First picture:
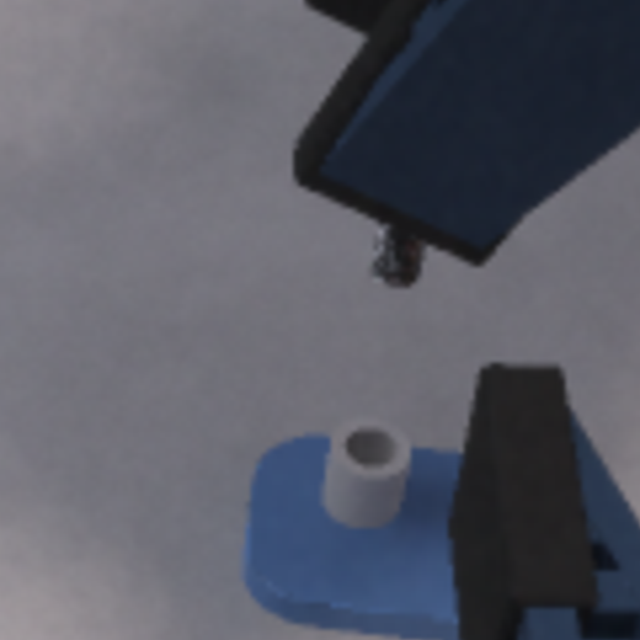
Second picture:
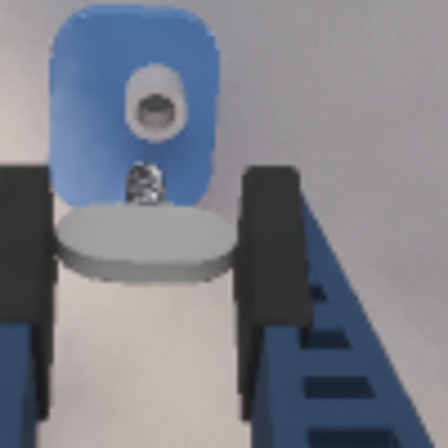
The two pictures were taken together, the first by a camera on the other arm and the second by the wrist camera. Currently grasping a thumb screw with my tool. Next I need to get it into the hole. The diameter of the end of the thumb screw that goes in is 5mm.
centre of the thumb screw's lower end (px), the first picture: (395, 273)
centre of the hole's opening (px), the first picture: (371, 447)
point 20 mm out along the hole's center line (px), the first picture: (398, 312)
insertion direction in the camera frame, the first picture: [-0.06, 0.64, 0.77]
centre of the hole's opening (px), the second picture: (156, 112)
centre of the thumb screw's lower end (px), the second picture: (145, 179)
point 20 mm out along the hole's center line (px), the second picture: (157, 168)
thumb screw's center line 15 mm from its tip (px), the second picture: (145, 232)
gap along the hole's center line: 27 mm
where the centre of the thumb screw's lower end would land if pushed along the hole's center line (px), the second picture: (144, 104)
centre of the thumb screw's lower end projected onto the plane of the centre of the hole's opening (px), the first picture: (358, 457)

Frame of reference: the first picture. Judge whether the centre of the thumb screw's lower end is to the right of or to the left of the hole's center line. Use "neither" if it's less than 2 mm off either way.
neither

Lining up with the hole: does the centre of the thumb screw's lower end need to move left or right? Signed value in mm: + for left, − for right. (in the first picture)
-1

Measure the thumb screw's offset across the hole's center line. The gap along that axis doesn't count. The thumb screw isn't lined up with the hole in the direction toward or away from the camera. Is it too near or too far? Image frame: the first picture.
Too near

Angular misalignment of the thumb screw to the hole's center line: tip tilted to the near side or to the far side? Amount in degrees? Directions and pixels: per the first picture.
Unclear from this view: somewhere between 18 degrees to the near side and 20 degrees to the far side. I'd look again from closer, or from another side.

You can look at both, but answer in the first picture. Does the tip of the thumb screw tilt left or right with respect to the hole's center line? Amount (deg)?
Unclear from this view: somewhere between 19 degrees left and 14 degrees right. A closer look or another angle would help.
